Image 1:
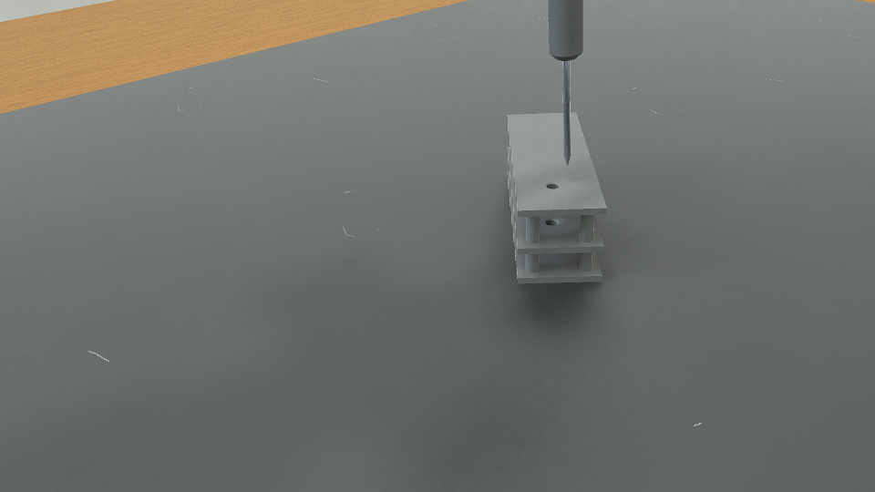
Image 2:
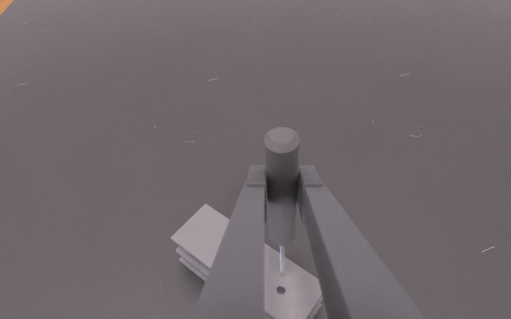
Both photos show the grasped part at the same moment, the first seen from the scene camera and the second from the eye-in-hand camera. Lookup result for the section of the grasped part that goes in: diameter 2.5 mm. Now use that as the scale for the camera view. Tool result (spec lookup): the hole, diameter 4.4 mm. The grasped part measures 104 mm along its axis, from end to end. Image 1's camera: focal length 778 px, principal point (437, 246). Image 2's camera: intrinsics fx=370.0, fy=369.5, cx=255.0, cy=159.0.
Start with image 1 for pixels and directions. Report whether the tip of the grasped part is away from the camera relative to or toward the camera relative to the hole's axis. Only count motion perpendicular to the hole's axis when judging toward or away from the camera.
away
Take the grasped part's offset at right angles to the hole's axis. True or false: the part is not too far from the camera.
False
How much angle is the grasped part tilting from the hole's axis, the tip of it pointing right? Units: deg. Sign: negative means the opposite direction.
2.6
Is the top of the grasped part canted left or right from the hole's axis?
left
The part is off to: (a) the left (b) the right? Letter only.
b
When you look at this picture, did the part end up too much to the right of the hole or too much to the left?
right
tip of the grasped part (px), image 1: (567, 165)
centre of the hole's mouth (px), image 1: (552, 185)
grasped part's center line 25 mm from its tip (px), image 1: (566, 98)
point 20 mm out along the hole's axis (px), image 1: (554, 133)
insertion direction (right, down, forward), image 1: [0.05, 0.85, 0.52]
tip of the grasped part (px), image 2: (282, 273)
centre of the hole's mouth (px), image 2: (281, 289)
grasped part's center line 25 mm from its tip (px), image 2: (282, 251)
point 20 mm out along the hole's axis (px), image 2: (282, 273)
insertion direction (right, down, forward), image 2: [0.02, 0.66, 0.75]
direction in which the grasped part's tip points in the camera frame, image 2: [0.06, 0.64, 0.76]
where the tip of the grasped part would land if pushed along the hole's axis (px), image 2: (282, 278)
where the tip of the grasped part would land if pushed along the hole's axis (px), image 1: (566, 181)
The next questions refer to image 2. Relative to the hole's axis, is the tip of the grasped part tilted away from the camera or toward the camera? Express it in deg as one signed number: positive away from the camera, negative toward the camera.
1.6
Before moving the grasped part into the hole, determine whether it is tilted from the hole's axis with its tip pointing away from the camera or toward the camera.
away
